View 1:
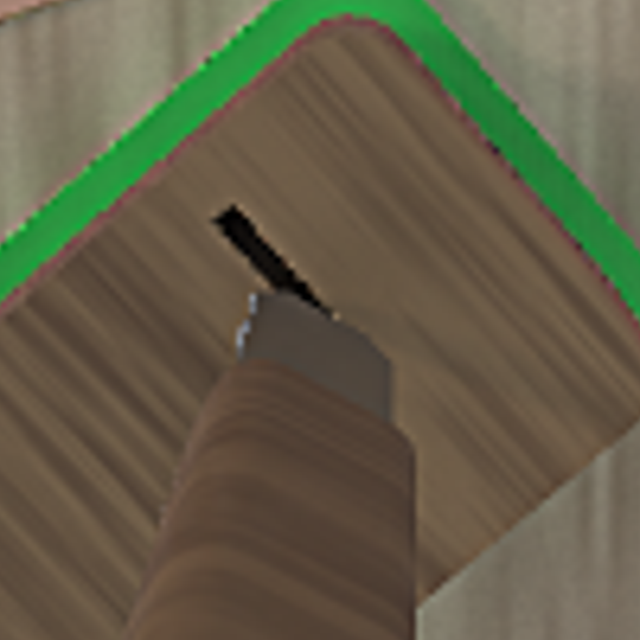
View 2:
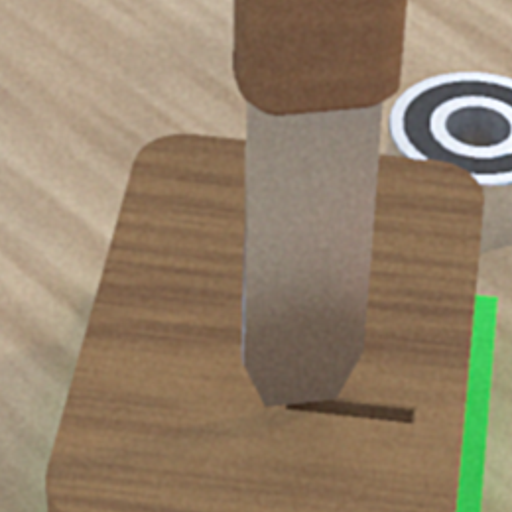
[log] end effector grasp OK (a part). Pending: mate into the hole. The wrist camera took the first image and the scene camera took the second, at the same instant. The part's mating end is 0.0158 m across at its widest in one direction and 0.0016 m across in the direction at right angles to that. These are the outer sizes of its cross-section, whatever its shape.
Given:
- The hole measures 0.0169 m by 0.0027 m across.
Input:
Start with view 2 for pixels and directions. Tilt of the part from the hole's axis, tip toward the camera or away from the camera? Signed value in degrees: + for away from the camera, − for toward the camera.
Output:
-4
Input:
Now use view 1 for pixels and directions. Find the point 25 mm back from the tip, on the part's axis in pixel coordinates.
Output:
(315, 379)
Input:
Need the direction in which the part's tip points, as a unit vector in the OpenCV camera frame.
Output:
[0.04, -0.26, 0.96]
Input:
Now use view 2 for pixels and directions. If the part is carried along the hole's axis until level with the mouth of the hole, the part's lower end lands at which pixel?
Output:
(300, 407)
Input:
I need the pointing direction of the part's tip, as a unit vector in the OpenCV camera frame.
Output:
[-0.06, 0.70, 0.71]
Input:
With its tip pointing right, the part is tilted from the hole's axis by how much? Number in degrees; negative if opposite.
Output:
0
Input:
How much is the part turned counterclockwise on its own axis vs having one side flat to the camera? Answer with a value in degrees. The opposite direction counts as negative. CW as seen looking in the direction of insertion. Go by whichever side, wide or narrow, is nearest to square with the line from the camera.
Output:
15
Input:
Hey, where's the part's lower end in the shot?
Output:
(300, 400)
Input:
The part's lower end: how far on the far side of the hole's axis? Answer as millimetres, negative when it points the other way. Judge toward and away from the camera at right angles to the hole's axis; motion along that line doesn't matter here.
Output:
-0.6
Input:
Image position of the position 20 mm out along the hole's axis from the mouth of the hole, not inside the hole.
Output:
(358, 295)
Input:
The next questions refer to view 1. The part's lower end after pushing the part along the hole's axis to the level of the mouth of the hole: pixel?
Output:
(325, 314)
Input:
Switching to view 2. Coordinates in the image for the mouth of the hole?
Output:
(349, 407)
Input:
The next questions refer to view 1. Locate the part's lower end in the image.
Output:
(325, 316)
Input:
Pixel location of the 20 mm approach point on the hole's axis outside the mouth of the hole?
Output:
(273, 310)
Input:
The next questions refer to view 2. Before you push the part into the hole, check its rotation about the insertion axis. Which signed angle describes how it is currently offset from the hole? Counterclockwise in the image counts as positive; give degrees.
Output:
+20°
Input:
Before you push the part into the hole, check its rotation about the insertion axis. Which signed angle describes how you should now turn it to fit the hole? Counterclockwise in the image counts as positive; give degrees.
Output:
-20°
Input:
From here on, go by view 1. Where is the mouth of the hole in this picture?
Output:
(276, 274)
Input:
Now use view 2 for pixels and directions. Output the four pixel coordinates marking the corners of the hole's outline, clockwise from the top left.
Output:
(287, 393), (414, 407), (412, 422), (285, 407)
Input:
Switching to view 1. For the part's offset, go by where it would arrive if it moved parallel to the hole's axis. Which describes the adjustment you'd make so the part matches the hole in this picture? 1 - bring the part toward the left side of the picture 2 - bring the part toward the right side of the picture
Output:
1
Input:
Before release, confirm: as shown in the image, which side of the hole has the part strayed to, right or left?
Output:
Right
